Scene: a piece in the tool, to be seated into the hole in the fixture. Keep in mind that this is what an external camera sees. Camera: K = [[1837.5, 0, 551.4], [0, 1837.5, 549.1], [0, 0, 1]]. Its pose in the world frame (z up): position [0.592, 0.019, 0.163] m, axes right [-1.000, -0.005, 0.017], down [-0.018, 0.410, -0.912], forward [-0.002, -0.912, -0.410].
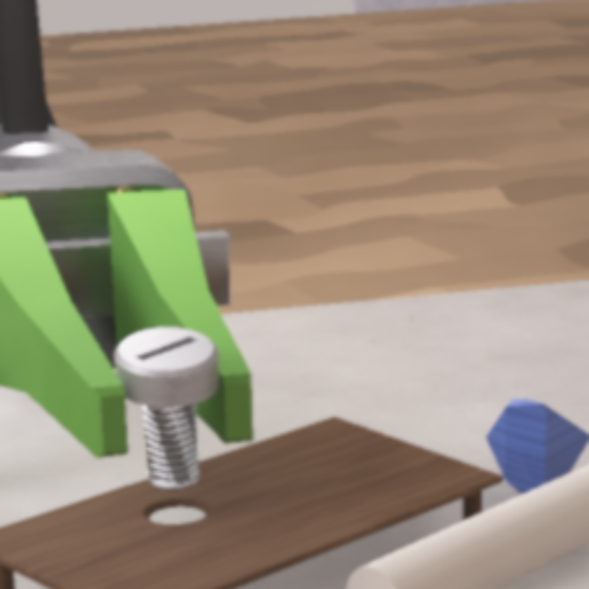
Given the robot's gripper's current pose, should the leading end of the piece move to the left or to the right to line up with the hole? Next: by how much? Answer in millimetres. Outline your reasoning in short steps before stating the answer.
Leading end at (173, 478), hole at (176, 510)
Gap along the axis ≈ 7.8 mm
Pushed straight in, it lands at (175, 509)
Its miss has a component of 1.1 px to the left
Scale that way ≈ 4.36 px/mm
Offset = 1.1 / 4.36 = 0.3 mm
Answer: right, 0.3 mm

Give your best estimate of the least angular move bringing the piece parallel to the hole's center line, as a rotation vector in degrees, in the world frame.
[9, 3, 0]

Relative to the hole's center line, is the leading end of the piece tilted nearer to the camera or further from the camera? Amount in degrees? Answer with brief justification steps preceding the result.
If it were straight, the piece would be seen about 68° from end-on
It's seen about 59° from end-on
Its back end leans 68 - 59 = 9° nearer to the camera, so its leading end points further from the camera
Answer: further, 9°

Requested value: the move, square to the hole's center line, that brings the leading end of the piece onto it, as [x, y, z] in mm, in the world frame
[-0.5, 1.0, 0.0]

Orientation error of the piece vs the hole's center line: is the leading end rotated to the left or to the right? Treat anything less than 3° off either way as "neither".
neither

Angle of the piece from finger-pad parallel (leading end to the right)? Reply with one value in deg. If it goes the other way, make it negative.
2

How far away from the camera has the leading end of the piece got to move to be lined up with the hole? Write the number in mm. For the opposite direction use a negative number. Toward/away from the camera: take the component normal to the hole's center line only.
-1.1

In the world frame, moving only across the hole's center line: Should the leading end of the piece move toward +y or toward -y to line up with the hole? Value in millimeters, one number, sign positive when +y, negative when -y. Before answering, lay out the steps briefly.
Move to the right ≈ 0.2 mm, along [-0.98, -0.22, 0.00]
Move further from the camera ≈ -1.1 mm, along [0.22, -0.98, 0.00]
y: 0.2 × -0.22 + -1.1 × -0.98 = 1.0 mm
Answer: 1.0

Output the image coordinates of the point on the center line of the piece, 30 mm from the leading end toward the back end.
(167, 363)

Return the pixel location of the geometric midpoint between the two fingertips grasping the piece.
(176, 417)

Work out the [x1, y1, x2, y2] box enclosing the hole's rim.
[148, 500, 205, 521]

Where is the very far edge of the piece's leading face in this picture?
(172, 465)

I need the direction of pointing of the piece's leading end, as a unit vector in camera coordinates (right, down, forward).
[-0.07, 0.84, 0.54]

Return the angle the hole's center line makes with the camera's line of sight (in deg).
67°

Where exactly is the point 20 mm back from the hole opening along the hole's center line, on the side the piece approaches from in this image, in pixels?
(171, 430)

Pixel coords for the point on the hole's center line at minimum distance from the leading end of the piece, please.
(174, 479)
